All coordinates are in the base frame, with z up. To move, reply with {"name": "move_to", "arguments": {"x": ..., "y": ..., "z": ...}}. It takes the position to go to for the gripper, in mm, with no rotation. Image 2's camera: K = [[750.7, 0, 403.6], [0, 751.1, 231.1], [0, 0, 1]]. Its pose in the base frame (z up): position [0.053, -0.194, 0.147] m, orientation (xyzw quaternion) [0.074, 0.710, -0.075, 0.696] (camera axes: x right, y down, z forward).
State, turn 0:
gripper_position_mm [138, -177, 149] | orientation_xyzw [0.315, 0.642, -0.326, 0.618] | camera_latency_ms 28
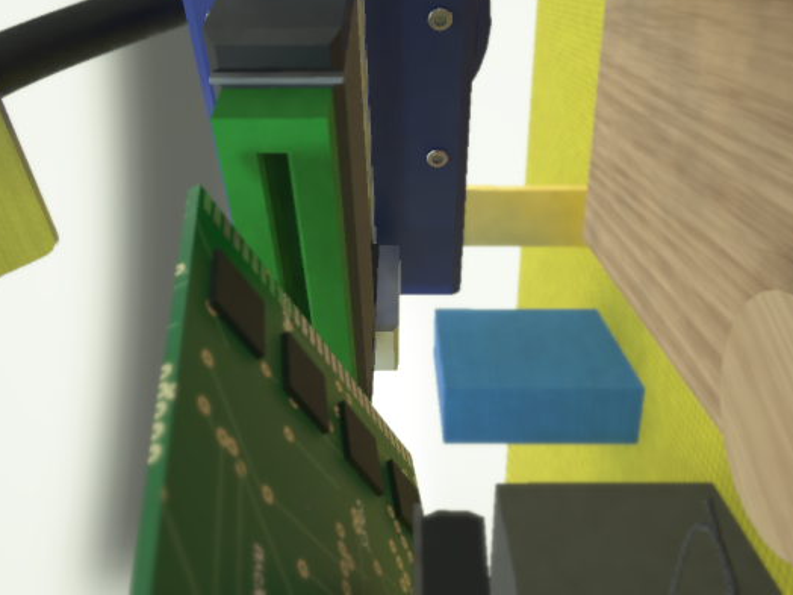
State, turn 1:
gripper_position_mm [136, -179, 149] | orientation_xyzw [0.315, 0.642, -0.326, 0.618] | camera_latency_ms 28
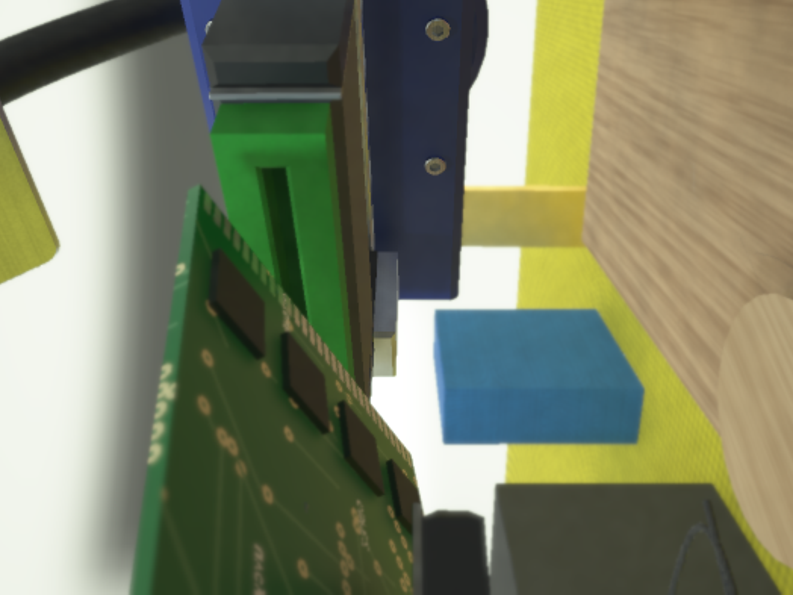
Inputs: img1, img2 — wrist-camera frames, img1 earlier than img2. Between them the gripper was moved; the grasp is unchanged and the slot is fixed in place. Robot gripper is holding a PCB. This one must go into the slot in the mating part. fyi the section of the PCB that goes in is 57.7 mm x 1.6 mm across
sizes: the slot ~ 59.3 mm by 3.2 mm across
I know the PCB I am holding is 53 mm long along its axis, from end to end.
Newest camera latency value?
28 ms
